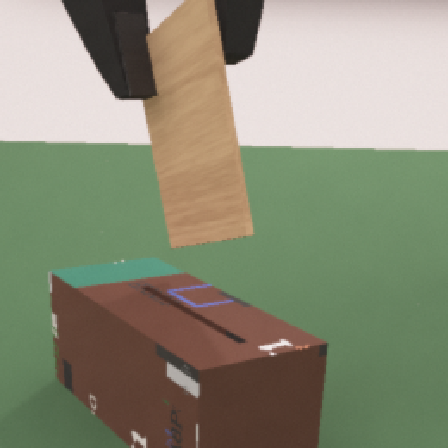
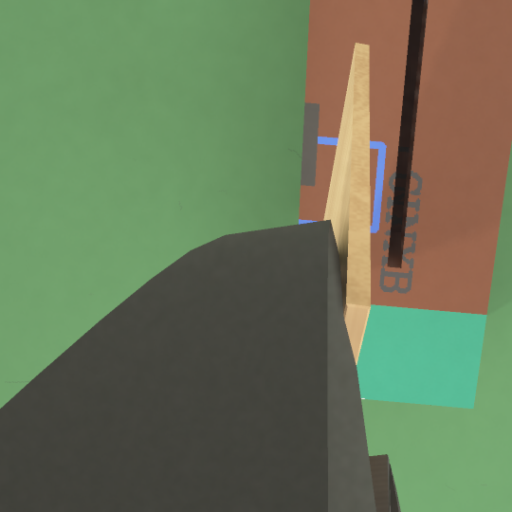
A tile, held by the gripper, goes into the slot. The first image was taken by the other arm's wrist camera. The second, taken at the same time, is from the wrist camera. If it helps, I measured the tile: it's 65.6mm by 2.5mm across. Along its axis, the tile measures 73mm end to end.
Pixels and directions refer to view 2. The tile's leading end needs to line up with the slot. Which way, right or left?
Right
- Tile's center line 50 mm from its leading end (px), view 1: (180, 93)
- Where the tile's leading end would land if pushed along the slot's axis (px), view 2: (341, 175)
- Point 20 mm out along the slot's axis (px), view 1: (190, 254)
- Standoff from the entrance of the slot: 20 mm
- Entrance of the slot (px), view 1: (189, 312)
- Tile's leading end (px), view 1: (208, 242)
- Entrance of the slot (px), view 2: (407, 129)
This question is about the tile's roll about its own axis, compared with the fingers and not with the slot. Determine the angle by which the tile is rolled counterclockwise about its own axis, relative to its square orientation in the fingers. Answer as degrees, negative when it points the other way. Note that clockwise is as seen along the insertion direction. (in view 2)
-20
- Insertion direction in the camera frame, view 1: [-0.04, 0.90, 0.44]
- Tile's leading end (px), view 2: (334, 196)
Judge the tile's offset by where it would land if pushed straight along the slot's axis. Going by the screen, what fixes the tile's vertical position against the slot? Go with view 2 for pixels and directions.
Bring it higher
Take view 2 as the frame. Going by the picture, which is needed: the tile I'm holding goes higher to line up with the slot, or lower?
higher
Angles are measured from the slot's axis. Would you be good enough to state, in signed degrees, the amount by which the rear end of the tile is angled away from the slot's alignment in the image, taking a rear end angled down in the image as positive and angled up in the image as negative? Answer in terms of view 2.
+17°
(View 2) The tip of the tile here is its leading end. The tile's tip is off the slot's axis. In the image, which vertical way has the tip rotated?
Up
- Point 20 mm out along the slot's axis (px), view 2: (408, 145)
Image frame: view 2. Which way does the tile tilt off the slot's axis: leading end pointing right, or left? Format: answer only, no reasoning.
Left
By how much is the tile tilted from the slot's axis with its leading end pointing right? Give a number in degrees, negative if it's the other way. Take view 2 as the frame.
-2
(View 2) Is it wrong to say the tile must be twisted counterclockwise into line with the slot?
No
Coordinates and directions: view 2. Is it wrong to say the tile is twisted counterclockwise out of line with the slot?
Yes
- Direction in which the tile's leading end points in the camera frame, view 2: [-0.01, -0.59, 0.81]
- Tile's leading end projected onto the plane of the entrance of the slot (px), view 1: (207, 297)
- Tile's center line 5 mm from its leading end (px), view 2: (333, 209)
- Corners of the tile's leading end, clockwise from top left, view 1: (171, 248), (177, 247), (253, 235), (246, 236)
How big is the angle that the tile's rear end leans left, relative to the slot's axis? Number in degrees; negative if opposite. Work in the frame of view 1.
12
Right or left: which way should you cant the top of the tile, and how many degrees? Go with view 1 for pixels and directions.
Right, 12 degrees
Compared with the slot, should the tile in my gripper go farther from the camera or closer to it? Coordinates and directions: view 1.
It should go closer to the camera.
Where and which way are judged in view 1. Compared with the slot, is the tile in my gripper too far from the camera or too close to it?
It's too far from the camera.
